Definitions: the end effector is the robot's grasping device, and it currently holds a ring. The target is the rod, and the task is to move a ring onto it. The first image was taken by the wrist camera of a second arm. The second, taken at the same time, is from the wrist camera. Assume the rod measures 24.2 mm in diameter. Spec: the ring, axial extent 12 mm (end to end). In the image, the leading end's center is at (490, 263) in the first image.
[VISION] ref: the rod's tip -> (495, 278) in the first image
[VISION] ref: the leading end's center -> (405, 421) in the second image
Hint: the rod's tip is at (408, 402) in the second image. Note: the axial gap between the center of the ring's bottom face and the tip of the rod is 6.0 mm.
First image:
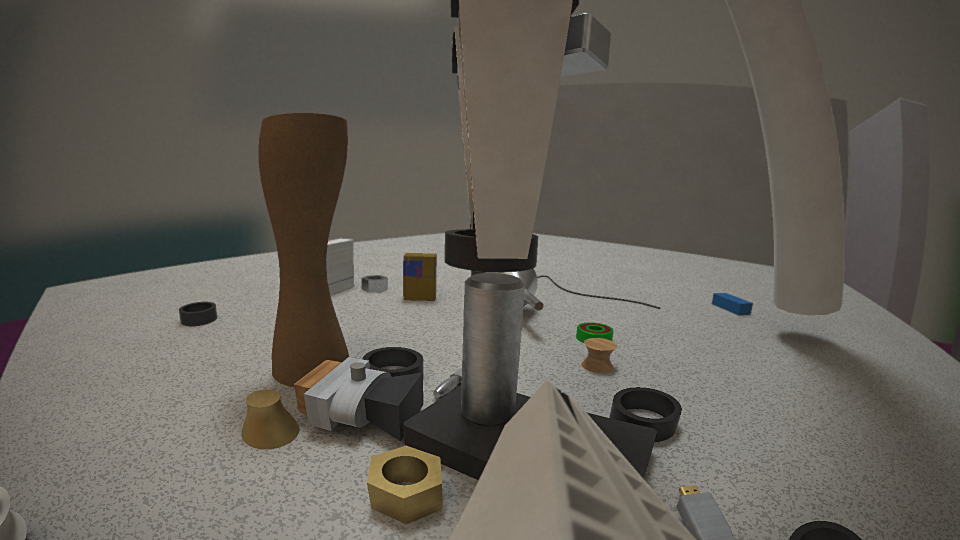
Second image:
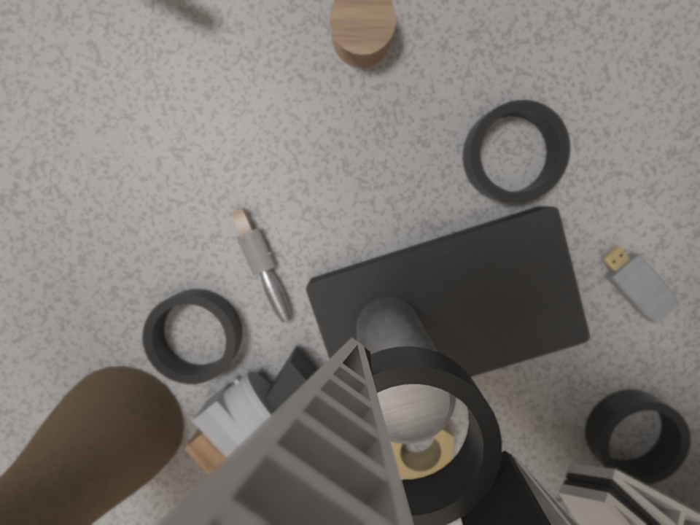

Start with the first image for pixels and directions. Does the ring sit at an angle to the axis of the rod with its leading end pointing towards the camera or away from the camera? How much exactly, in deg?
0 degrees

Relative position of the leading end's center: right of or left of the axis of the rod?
left

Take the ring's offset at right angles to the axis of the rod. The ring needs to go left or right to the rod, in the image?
Right

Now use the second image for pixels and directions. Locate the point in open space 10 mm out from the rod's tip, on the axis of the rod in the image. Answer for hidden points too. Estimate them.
(414, 424)

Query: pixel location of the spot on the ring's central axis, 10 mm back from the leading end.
(411, 446)

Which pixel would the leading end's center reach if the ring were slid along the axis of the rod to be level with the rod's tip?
(402, 409)

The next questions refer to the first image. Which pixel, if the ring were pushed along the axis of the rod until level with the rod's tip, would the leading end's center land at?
(489, 278)
